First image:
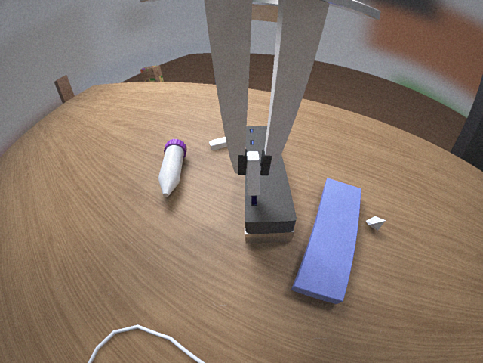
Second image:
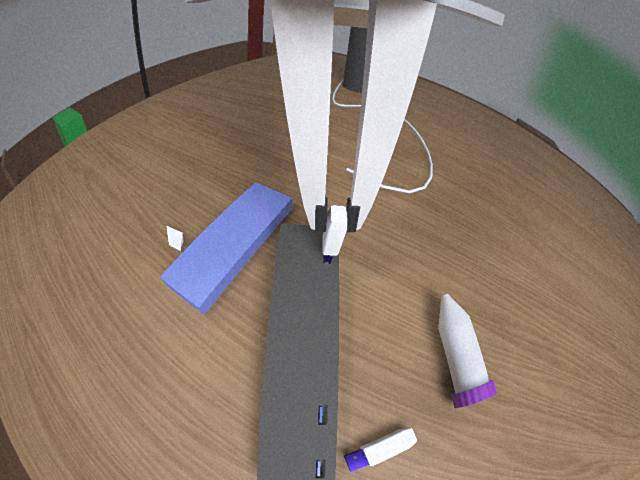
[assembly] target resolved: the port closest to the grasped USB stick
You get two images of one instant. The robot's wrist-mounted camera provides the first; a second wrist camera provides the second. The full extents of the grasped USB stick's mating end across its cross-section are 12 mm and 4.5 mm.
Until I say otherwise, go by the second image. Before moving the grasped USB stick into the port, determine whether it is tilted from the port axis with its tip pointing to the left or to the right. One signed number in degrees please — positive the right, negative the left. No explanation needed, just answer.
0
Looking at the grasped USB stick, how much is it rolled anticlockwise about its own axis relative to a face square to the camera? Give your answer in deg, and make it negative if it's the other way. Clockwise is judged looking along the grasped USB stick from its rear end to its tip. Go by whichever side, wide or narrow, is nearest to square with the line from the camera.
15
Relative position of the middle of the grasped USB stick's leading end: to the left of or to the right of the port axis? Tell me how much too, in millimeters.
right, 0.2 mm
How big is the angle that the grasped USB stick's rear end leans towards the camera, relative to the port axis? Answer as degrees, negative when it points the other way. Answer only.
1
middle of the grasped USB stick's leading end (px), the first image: (253, 199)
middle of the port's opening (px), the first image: (254, 200)
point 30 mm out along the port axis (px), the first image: (253, 174)
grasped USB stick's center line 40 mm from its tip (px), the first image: (253, 162)
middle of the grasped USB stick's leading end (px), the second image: (327, 254)
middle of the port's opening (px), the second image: (327, 255)
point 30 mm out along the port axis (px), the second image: (333, 231)
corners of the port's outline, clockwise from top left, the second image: (323, 247), (331, 248), (330, 264), (323, 263)
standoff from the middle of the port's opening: 1.1 mm
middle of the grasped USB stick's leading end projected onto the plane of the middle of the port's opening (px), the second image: (327, 255)
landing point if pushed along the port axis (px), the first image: (253, 200)
